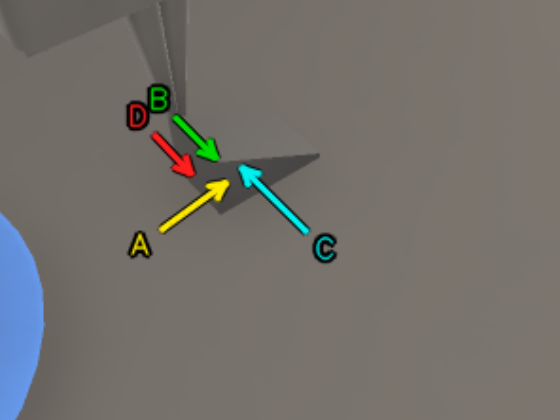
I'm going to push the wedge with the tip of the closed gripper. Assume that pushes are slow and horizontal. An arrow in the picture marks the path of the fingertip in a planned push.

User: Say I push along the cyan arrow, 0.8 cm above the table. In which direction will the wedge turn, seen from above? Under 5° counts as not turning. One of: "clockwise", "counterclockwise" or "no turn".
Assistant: no turn
